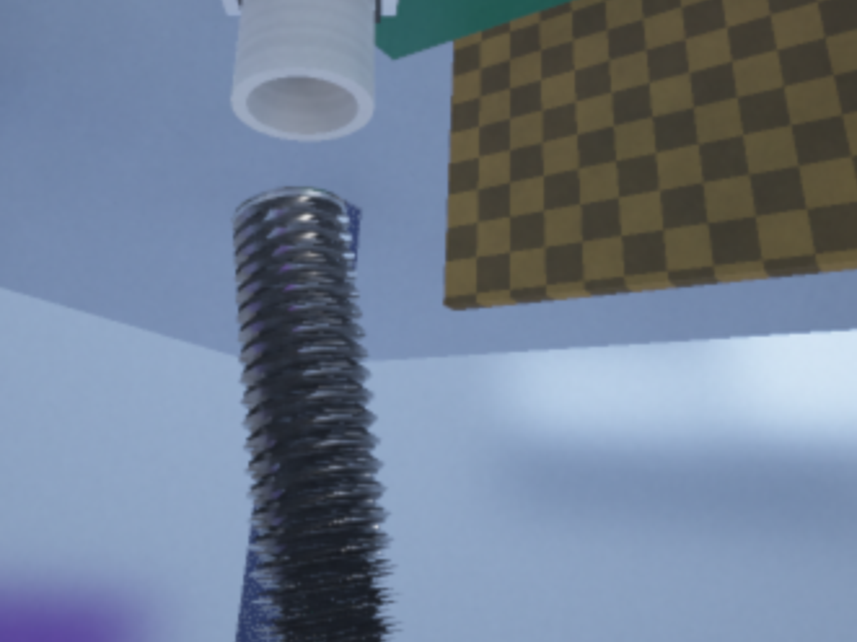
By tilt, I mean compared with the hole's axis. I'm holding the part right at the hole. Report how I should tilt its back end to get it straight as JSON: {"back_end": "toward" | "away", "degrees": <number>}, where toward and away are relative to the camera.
{"back_end": "away", "degrees": 4}
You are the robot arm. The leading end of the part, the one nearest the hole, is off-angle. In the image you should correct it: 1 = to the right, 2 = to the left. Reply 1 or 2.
1
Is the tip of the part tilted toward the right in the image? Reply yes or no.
no
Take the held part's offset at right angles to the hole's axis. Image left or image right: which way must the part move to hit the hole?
Image right
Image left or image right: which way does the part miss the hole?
Image left
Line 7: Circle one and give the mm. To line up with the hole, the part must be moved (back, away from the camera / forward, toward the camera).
Back, away from the camera, 5.2 mm
